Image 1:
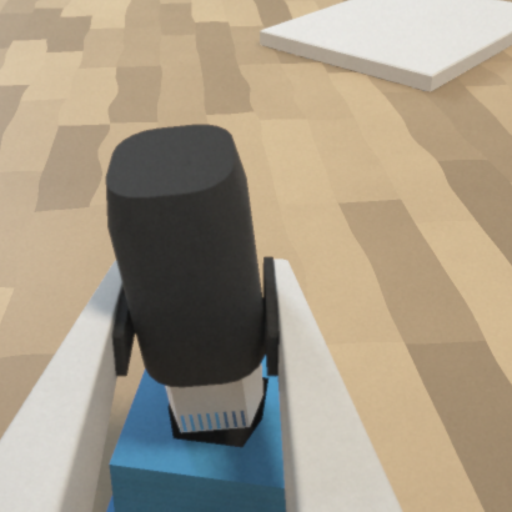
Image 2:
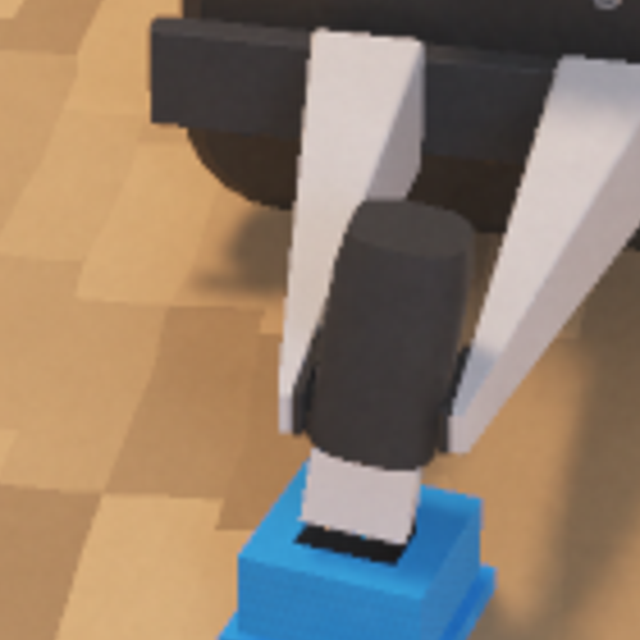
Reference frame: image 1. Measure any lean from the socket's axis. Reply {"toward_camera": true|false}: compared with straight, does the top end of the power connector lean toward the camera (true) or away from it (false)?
{"toward_camera": true}
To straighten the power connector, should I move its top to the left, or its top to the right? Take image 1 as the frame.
Top to the right
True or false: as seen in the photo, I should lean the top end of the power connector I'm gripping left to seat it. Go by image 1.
False
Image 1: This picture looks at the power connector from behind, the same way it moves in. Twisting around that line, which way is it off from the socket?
Counterclockwise.
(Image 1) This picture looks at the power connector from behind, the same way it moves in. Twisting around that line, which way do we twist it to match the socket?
Clockwise.
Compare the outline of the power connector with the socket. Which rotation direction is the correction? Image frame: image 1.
Clockwise
